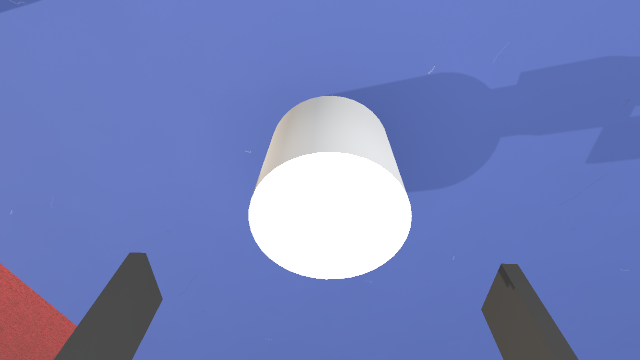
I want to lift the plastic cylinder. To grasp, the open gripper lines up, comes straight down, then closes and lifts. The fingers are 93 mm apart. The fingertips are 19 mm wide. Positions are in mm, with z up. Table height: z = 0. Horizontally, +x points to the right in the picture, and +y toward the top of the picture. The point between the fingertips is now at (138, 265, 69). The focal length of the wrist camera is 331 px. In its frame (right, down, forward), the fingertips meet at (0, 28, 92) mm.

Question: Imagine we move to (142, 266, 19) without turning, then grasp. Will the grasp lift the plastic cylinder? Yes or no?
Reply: Yes

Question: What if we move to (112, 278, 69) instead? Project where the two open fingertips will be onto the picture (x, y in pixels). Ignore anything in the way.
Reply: (43, 242) and (400, 253)

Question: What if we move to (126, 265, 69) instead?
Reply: (113, 275) and (446, 286)

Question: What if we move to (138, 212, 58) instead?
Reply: (203, 348) and (441, 356)

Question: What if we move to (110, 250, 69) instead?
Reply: (74, 308) and (380, 318)
